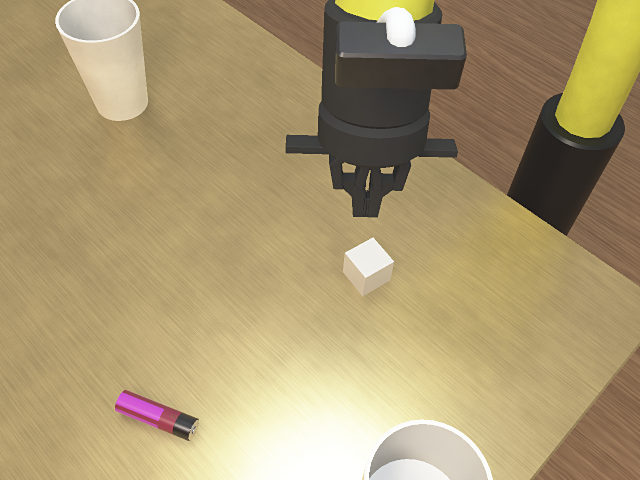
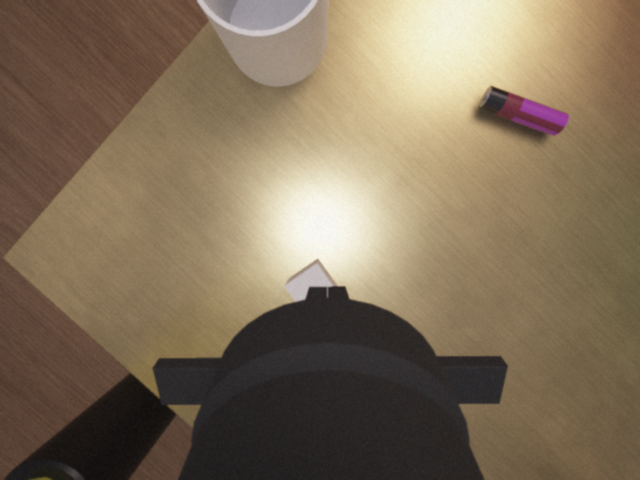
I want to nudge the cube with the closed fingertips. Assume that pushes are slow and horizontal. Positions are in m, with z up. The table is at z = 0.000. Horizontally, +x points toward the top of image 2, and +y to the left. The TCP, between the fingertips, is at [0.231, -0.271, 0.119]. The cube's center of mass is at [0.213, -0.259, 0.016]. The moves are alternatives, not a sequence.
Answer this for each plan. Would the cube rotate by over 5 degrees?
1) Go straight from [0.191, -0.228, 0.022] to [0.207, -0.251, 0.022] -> No.
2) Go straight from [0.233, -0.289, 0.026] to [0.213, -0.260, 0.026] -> No.
